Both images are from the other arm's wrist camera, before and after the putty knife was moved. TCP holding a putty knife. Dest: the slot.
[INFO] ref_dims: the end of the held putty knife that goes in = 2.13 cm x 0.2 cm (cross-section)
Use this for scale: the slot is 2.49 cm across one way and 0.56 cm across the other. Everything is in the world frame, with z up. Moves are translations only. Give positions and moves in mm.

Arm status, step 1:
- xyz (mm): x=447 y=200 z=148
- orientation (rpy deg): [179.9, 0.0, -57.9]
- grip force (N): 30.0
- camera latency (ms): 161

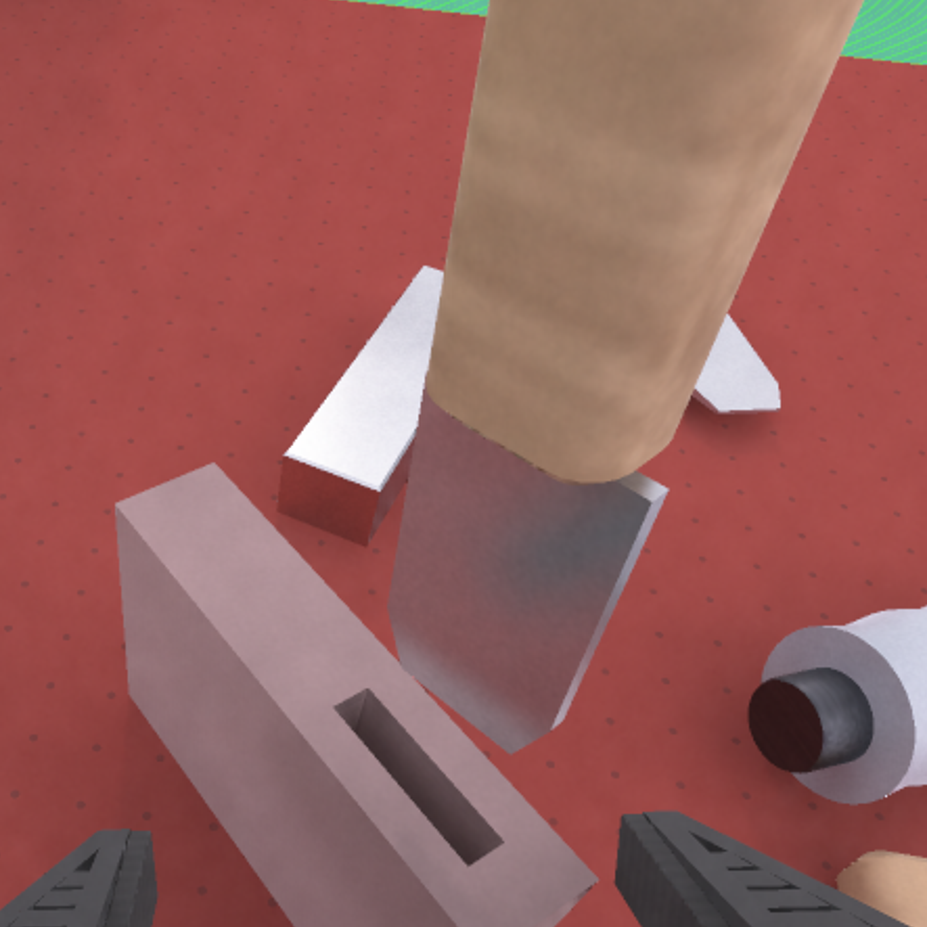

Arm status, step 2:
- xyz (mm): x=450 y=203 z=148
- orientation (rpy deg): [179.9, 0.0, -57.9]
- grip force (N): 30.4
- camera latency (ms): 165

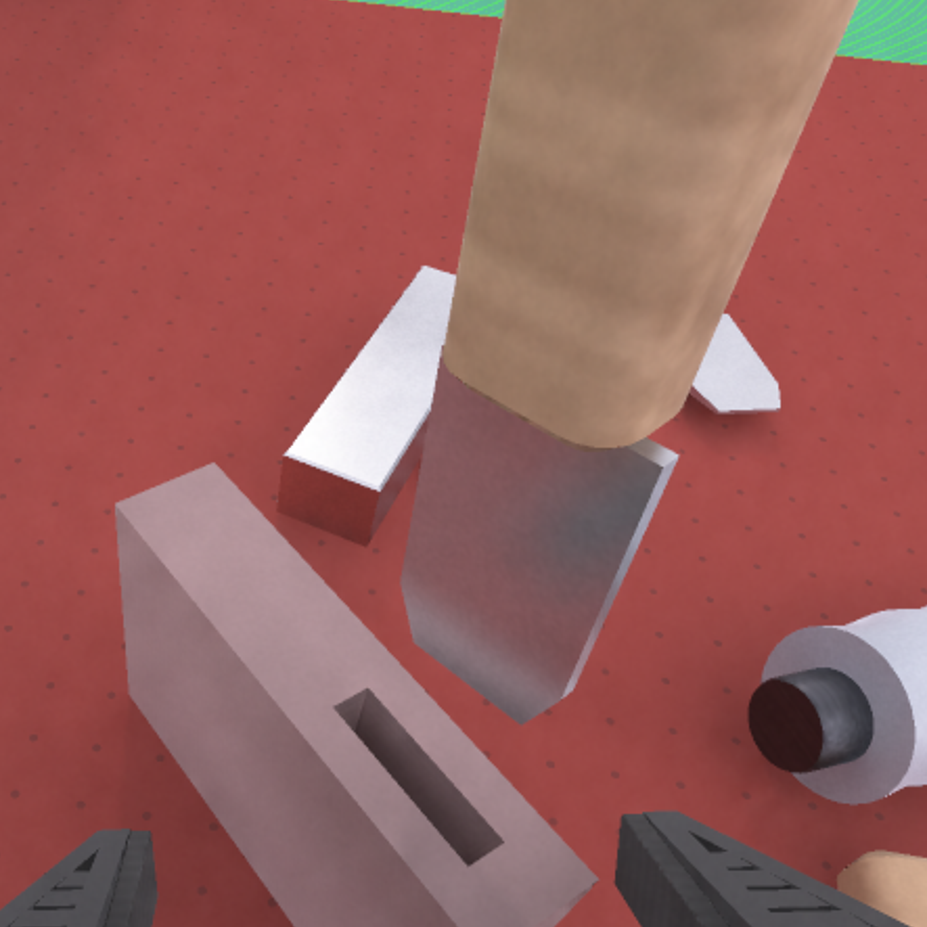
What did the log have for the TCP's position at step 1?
x=447 y=200 z=148
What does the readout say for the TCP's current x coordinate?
450
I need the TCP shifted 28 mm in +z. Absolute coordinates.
x=450 y=203 z=176
